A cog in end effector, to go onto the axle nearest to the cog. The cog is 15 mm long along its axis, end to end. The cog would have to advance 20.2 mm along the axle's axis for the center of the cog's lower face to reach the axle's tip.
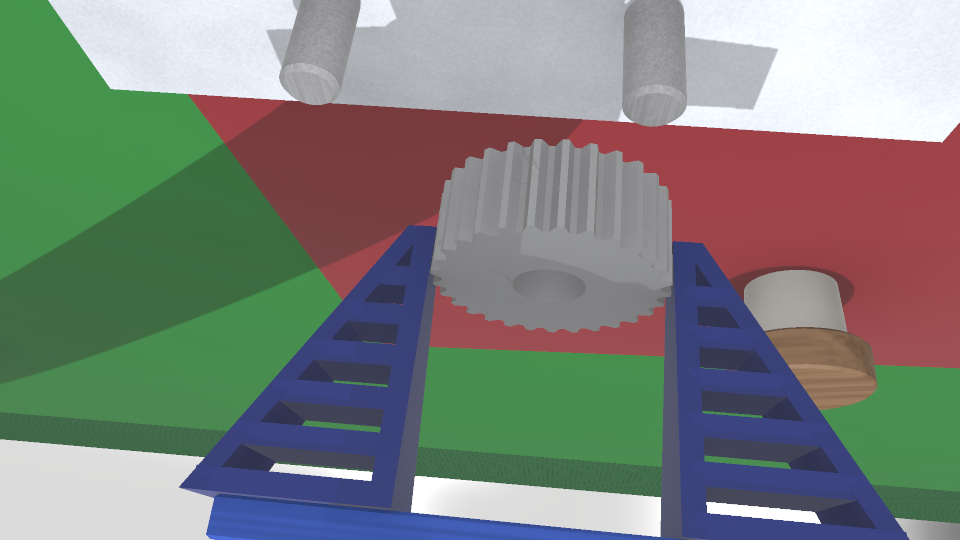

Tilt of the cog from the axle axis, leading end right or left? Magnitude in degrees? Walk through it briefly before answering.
Leading end at (554, 208)
10 mm back along its center line: (550, 260)
If it were straight, that would be at (551, 260)
The difference has a component of 0.3 px left
At about 6.2 px/mm, that's 0.3 / 6.2 = 0.0 mm
Its back end leans asin(0.0 / 10) = 0° that way
So: 0°

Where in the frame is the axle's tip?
(654, 110)

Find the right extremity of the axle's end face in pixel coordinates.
(681, 110)

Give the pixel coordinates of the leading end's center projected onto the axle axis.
(654, 208)

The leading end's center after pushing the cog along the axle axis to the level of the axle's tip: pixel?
(561, 112)

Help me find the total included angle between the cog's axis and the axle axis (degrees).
0°
